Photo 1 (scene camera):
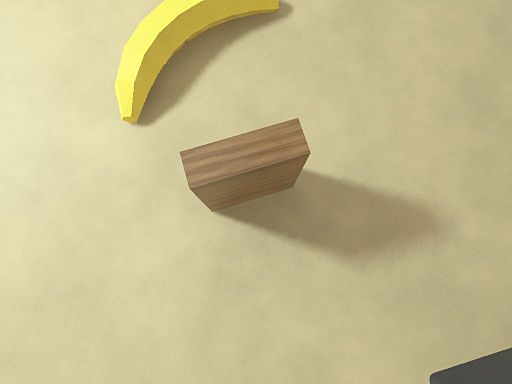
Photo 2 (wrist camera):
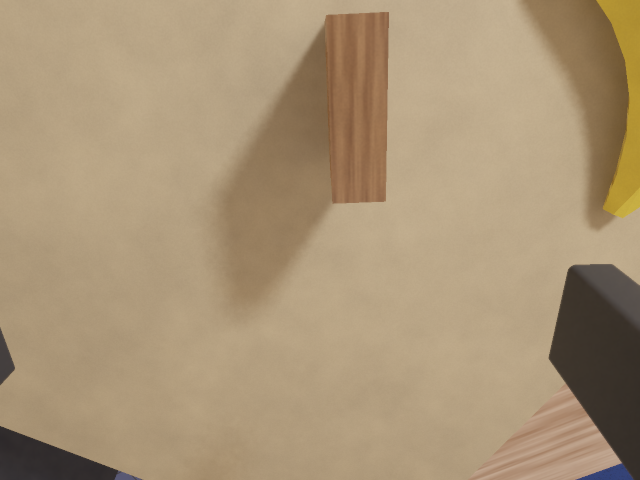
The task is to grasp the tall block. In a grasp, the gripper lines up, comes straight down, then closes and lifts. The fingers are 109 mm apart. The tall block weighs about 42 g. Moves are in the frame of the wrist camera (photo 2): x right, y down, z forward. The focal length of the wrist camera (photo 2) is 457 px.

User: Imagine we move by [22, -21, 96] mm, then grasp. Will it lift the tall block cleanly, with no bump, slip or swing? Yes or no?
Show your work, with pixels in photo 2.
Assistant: Open fingertips: [220, 229] and [487, 224]
Their height above the table: 40 mm
Way in: clear.
Between the pads: nothing. They close 10 mm to the side of it.
Answer: No
